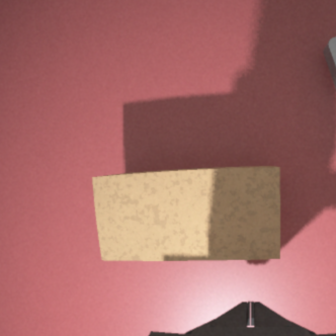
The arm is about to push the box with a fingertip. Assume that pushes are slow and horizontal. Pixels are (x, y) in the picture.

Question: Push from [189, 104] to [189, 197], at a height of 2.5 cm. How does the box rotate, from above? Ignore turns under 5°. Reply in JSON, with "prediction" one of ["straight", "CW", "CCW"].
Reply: {"prediction": "straight"}
